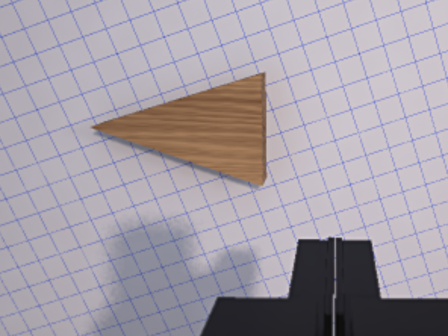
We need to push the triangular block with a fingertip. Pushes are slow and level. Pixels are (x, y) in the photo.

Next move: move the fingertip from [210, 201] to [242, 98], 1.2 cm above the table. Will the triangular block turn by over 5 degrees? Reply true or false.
true
